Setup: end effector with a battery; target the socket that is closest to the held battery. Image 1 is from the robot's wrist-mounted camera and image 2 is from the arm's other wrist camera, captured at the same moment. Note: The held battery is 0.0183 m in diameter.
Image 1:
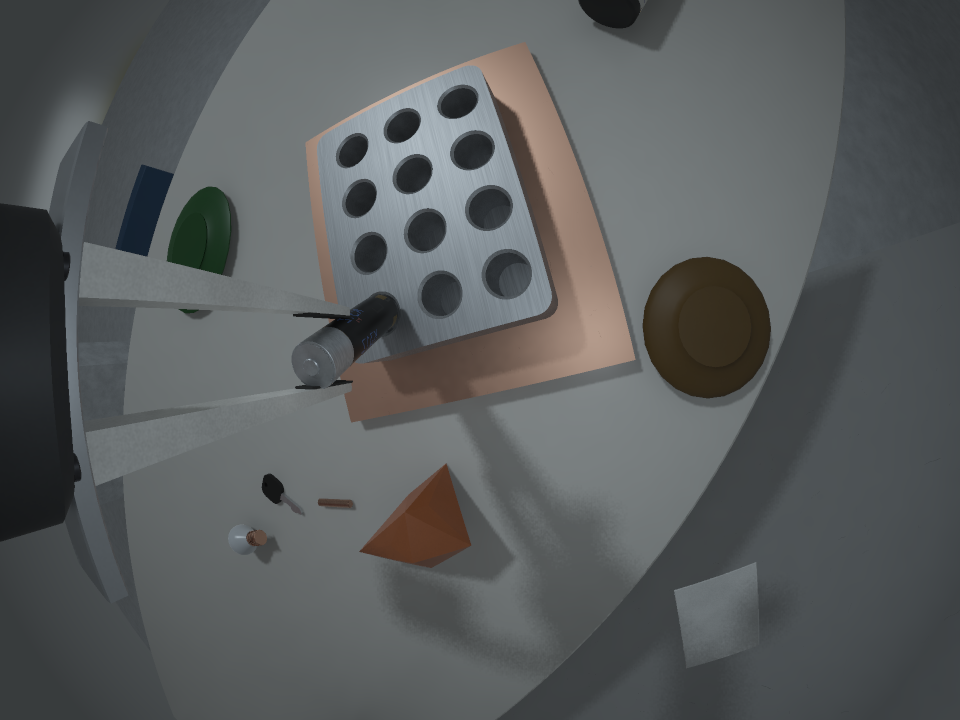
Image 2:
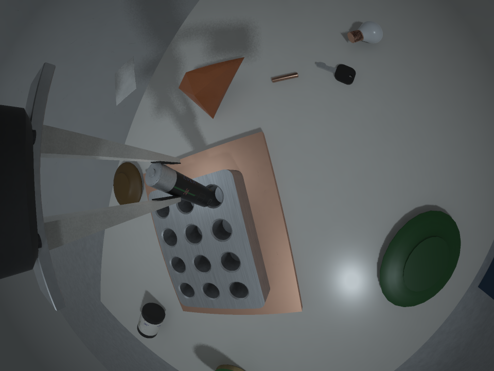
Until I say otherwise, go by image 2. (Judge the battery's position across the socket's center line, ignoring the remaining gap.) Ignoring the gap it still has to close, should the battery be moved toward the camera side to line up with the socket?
Yes
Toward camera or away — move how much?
4 mm toward the camera.
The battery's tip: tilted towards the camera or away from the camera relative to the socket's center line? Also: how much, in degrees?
towards, 3°
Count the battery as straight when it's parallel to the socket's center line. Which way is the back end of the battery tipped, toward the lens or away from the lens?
Away from the lens
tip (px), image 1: (380, 312)
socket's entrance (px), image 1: (380, 314)
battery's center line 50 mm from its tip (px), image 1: (332, 350)
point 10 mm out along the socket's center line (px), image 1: (369, 313)
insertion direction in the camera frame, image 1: [0.29, -0.05, 0.95]
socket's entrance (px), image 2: (212, 196)
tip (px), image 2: (205, 197)
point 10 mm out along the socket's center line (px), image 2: (207, 197)
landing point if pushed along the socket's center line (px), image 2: (208, 196)
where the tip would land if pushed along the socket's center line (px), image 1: (387, 312)
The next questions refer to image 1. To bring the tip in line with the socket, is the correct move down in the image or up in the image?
down
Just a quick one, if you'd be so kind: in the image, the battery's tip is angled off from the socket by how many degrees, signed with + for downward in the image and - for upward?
-19°
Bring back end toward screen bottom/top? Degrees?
Toward screen top, 19°
